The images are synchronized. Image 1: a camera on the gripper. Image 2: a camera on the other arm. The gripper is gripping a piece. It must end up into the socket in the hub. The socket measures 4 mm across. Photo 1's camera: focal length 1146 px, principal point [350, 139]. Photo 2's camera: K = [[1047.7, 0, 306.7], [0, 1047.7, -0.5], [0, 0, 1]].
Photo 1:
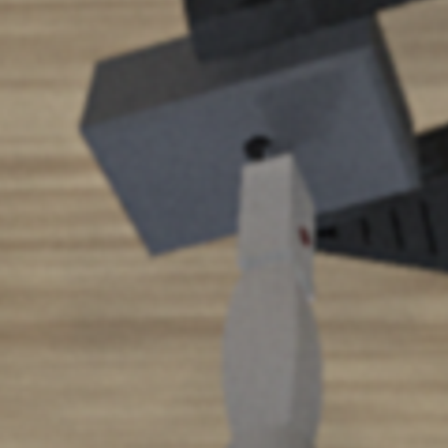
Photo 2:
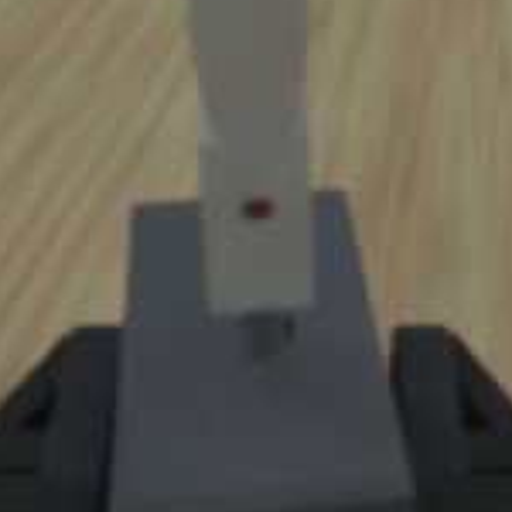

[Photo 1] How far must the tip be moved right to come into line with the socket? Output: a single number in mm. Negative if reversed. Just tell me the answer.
-2.5
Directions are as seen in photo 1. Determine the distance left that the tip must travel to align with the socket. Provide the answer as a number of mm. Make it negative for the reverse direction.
2.5
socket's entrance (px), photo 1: [259, 149]
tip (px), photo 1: [280, 151]
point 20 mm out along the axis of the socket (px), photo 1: [253, 264]
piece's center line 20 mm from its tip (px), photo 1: [276, 265]
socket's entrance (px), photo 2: [271, 327]
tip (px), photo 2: [262, 346]
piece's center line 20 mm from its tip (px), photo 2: [252, 146]
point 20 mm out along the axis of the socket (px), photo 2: [262, 129]
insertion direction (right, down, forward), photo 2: [0.02, 0.90, 0.44]
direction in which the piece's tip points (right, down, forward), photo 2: [0.02, 0.90, 0.44]
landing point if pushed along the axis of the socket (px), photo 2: [262, 348]
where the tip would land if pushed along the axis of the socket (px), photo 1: [280, 150]
